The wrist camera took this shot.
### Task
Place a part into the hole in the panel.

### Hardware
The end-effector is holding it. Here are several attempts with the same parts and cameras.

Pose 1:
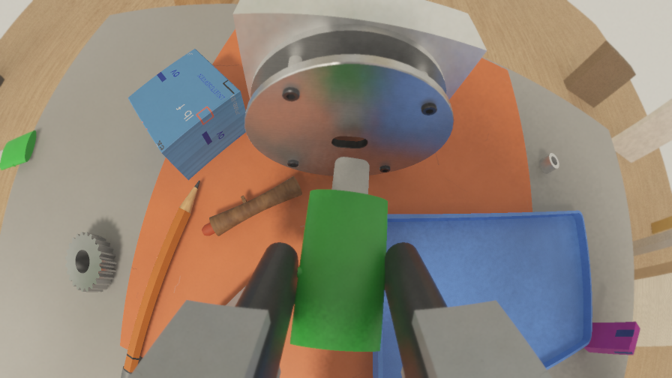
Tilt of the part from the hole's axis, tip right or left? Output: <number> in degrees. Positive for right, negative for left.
+4.7
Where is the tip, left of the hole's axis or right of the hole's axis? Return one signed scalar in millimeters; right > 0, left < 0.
+0.9
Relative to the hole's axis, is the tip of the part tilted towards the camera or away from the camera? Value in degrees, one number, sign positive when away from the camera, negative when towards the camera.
+8.0
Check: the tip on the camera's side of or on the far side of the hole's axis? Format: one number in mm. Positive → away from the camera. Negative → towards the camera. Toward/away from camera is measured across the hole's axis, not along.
+2.7
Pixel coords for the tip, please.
(352, 163)

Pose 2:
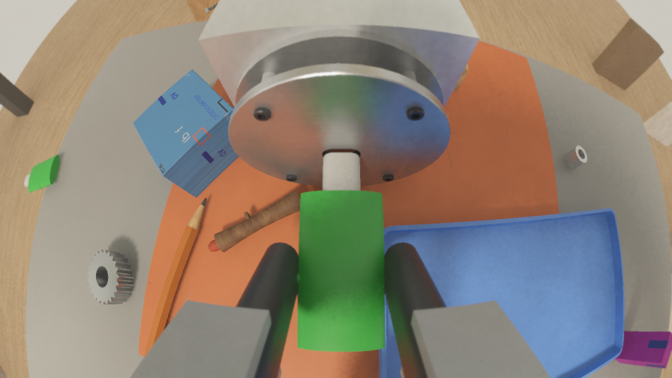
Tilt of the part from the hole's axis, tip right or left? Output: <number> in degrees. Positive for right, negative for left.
0.0
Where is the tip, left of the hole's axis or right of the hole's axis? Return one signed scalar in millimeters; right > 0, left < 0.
0.0
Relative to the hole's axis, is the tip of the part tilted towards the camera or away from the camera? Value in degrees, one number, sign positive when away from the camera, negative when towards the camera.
0.0
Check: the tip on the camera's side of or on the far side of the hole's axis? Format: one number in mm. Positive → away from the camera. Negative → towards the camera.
0.0
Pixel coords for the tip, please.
(341, 157)

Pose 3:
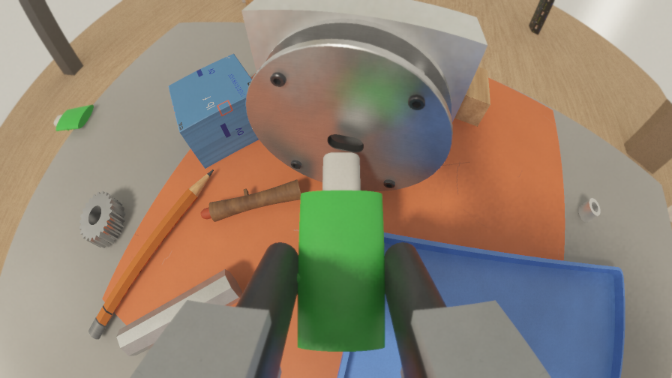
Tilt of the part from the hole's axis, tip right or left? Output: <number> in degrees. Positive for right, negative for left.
-14.3
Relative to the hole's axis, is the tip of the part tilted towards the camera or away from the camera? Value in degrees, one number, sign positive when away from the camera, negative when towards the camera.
-7.2
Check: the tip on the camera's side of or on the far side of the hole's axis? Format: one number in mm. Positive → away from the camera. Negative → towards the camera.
-0.1
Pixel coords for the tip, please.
(341, 157)

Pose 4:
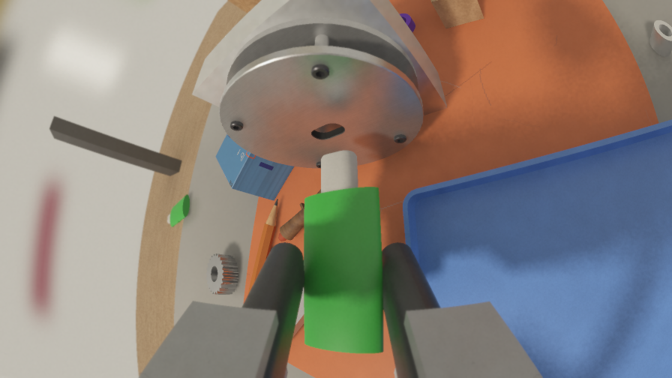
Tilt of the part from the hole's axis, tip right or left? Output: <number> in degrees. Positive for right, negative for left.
-0.6
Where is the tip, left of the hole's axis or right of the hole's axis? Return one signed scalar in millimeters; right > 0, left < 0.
+4.9
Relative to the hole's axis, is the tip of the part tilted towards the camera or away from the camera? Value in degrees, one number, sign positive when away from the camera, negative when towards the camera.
-0.7
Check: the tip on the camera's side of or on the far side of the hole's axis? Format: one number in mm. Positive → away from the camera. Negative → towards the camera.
-3.5
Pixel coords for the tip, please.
(338, 156)

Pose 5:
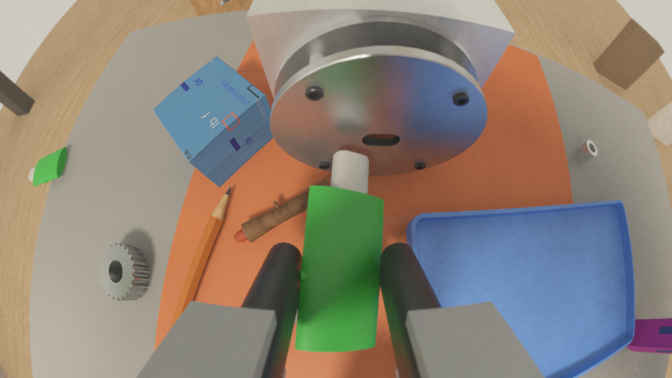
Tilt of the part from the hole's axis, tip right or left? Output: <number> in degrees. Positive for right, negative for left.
+4.3
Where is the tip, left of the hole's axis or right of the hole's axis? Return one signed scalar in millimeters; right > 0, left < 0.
-13.1
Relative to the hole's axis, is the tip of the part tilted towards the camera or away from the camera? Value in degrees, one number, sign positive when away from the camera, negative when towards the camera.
-0.7
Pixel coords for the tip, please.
(351, 156)

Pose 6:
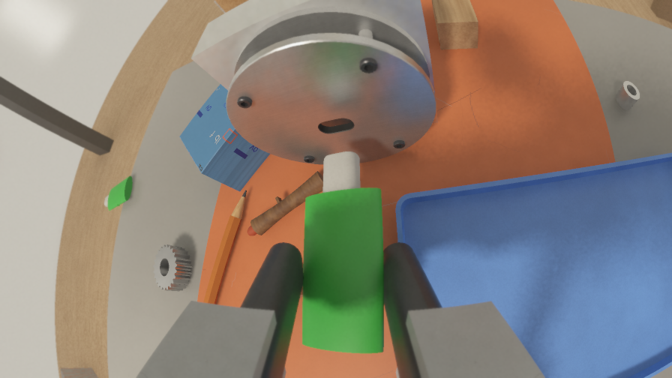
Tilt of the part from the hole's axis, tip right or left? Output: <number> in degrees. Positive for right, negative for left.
+0.1
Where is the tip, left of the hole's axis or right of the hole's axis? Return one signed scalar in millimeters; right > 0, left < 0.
+2.5
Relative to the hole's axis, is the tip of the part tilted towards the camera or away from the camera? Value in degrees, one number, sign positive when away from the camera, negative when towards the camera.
+0.3
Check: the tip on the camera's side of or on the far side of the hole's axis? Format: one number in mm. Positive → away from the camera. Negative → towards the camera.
+1.4
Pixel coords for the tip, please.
(341, 157)

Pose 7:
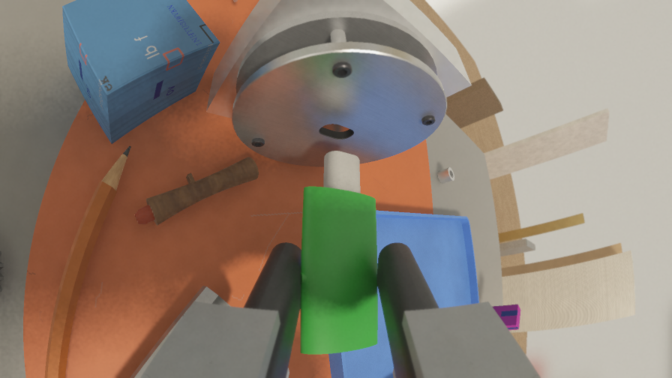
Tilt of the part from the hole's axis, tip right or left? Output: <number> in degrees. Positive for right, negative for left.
+4.5
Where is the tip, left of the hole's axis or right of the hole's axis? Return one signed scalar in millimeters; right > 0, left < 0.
+1.3
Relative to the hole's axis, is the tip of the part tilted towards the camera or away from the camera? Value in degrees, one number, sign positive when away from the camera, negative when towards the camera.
+2.9
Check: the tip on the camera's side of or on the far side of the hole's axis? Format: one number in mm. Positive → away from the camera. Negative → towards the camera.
+1.0
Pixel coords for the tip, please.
(341, 157)

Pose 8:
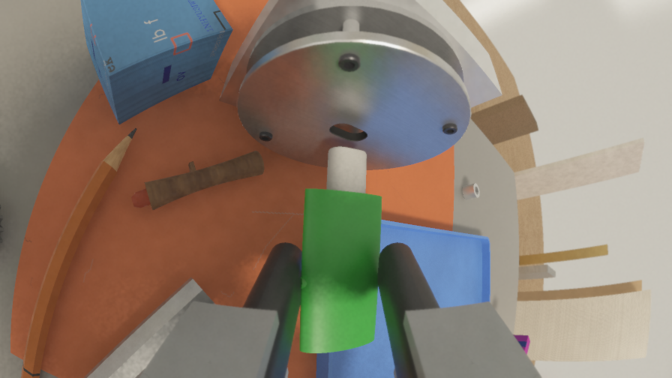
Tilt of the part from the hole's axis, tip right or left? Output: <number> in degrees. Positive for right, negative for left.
-0.7
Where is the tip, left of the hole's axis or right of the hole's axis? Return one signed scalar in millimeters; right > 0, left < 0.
0.0
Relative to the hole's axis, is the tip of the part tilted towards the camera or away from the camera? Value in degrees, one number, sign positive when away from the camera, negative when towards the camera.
-8.9
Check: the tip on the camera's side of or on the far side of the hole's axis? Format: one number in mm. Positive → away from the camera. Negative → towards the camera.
0.0
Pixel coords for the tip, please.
(347, 151)
